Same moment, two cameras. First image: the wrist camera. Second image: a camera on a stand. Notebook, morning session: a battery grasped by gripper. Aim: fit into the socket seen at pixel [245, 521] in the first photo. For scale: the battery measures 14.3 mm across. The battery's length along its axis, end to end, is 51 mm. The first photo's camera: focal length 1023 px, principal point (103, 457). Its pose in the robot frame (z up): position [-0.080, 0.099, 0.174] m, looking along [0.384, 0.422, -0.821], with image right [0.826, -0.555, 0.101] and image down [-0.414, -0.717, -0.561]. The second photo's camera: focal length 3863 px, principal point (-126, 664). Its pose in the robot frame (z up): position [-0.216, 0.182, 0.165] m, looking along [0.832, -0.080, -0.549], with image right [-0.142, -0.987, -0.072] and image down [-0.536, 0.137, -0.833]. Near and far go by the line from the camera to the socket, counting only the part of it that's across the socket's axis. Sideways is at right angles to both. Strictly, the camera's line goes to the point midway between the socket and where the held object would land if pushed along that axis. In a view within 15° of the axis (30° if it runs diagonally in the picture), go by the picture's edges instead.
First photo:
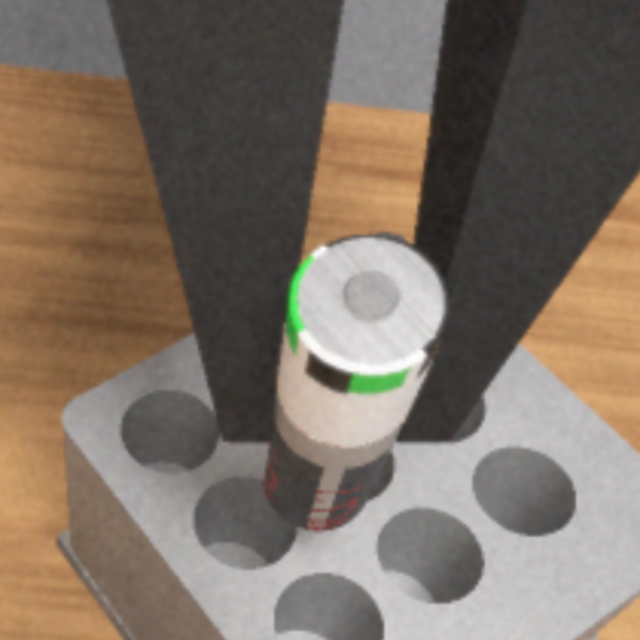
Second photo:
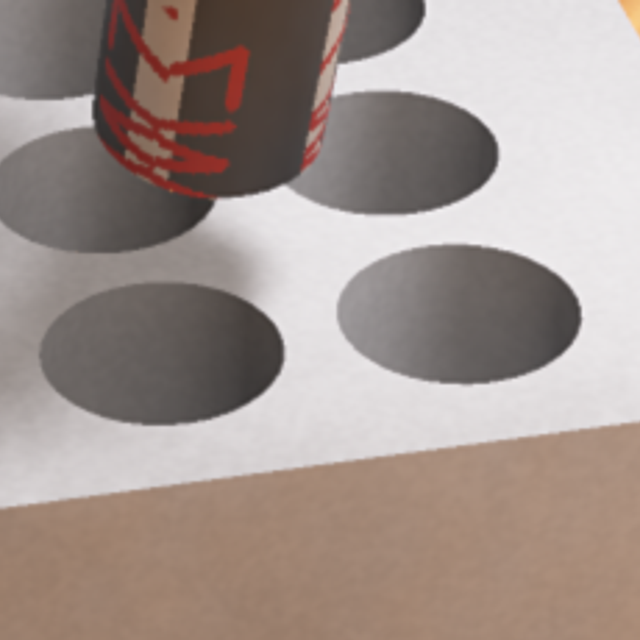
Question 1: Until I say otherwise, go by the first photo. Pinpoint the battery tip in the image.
(316, 481)
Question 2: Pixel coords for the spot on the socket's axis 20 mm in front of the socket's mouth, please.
(263, 451)
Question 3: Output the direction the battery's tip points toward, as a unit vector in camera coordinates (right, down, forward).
[0.10, 0.35, 0.93]
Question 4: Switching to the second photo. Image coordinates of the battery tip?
(207, 123)
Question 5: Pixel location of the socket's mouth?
(162, 352)
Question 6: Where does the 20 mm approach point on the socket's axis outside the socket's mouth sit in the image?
(160, 72)
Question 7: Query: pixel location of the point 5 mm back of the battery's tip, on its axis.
(217, 60)
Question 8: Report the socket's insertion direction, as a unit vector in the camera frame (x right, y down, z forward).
[0.05, 0.76, 0.65]
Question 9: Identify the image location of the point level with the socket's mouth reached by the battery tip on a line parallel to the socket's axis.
(206, 278)
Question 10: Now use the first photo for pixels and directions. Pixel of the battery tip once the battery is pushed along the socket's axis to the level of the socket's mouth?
(302, 520)
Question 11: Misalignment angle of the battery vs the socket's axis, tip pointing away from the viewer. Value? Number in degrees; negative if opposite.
11
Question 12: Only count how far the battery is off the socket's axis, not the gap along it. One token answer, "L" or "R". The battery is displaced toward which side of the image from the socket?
R
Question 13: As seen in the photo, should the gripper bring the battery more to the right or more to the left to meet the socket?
It should bring it more to the left.
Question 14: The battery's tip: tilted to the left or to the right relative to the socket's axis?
right
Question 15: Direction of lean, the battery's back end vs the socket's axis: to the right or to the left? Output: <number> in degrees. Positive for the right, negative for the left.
-2
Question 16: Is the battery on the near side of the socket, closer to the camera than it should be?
No
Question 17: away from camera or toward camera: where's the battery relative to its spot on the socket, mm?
away from camera, 3.2 mm
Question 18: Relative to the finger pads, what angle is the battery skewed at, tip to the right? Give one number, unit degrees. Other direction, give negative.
6
